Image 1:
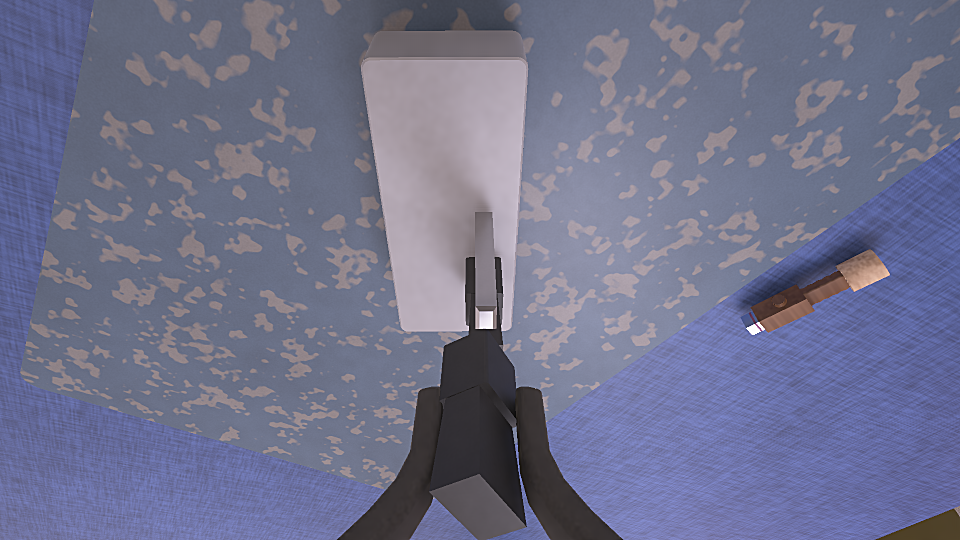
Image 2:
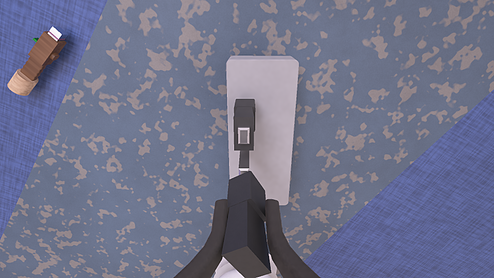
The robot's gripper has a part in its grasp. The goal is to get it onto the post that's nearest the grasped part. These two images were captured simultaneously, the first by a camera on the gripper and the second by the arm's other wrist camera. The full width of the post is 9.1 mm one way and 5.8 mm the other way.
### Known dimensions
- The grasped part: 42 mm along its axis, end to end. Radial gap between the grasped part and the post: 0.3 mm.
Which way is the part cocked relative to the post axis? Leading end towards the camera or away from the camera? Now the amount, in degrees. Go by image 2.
Towards, 9°
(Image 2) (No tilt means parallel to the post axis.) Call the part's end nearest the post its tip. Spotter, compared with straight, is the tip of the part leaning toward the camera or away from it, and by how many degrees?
Toward the camera, 9°
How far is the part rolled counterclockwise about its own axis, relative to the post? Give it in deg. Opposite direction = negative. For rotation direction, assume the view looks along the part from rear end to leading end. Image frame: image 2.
29
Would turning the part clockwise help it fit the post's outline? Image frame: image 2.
Yes.
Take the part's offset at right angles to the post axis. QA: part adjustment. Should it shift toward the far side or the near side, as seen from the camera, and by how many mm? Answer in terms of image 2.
Far side, 1.7 mm
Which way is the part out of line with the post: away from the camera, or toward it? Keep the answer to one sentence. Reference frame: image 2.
It is out of line toward the camera.
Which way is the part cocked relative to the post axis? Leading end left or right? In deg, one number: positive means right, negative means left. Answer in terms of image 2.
-1
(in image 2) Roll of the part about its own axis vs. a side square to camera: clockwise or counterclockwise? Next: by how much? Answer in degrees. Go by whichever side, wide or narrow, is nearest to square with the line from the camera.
Counterclockwise, 29°
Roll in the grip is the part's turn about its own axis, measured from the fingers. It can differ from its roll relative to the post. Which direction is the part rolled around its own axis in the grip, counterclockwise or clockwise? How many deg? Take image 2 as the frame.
Counterclockwise, 29°
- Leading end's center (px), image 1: (479, 357)
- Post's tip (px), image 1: (486, 320)
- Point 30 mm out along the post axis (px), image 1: (488, 417)
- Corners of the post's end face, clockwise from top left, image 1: (479, 311), (493, 311), (492, 329), (479, 329)
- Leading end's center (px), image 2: (247, 185)
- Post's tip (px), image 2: (243, 176)
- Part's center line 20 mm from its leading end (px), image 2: (247, 216)
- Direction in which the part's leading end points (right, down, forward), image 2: [0.00, -0.54, 0.84]
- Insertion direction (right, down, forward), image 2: [0.01, -0.40, 0.92]
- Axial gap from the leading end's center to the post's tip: 11.3 mm
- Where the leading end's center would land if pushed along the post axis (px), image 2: (247, 173)
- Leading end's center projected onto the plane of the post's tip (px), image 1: (479, 324)
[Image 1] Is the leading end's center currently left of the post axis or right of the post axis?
Left
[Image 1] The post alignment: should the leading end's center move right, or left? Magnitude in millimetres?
Right, 1.9 mm
